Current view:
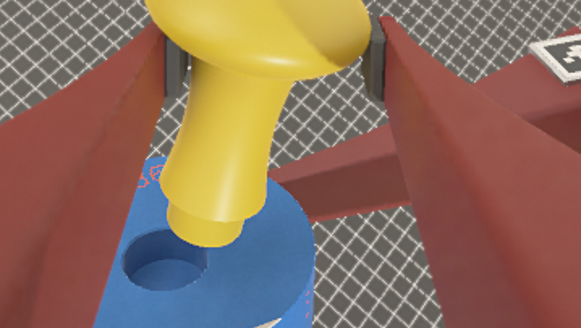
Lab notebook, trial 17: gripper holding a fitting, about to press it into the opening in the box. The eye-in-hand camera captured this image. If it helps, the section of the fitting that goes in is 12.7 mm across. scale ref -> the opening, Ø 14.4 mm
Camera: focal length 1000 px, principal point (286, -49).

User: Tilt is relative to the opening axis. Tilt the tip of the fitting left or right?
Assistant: Right
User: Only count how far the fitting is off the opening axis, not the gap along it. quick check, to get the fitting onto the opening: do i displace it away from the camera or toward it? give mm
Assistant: away from the camera, 2 mm
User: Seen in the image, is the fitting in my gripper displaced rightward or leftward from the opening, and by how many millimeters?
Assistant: Rightward, 7 mm
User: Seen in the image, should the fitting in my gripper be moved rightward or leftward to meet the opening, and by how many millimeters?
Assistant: Leftward, 7 mm
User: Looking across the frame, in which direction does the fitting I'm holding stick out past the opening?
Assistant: To the right.
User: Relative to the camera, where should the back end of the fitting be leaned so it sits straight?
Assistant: Toward the camera
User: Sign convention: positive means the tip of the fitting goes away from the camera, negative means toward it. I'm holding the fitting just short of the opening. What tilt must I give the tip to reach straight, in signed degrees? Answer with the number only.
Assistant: 4
